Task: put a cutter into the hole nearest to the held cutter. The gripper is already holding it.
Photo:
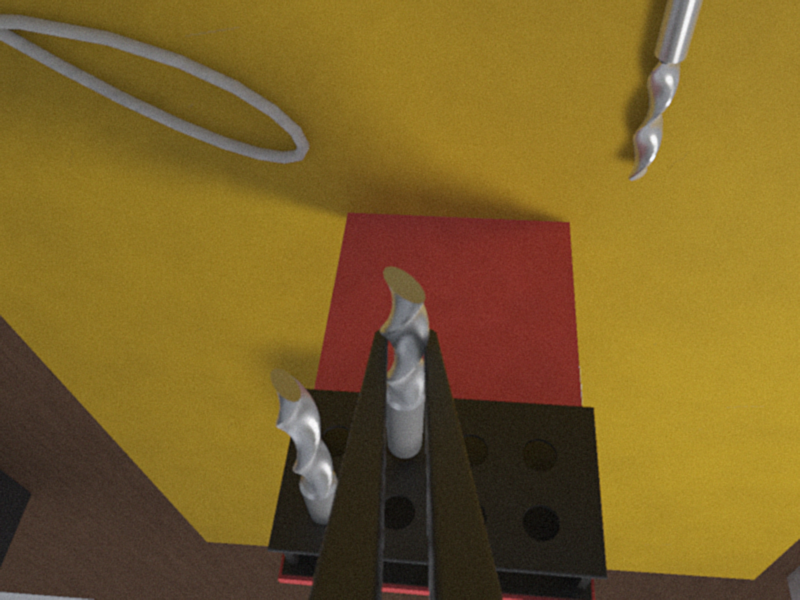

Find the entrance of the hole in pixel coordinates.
[403, 445]

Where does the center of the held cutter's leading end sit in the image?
[404, 442]

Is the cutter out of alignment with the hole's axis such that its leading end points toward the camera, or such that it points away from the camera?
Away

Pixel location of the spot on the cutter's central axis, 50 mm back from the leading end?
[404, 385]

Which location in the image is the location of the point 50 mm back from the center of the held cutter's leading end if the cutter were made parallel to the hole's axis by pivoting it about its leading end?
[398, 362]

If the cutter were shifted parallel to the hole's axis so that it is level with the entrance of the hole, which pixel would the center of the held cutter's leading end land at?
[405, 451]

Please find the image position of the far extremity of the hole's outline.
[402, 429]

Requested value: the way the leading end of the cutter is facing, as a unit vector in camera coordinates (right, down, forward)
[0.00, 0.49, 0.87]

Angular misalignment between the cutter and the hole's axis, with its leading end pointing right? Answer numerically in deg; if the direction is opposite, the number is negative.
-1

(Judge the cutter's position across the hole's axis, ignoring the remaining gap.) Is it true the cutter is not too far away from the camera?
Yes

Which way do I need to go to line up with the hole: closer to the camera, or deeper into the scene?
Deeper into the scene.

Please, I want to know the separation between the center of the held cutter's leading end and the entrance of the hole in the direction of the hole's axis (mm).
7.2 mm

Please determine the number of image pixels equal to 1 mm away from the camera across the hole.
2.7

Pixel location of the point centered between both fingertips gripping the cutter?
[405, 335]

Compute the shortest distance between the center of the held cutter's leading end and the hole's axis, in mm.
2.4 mm
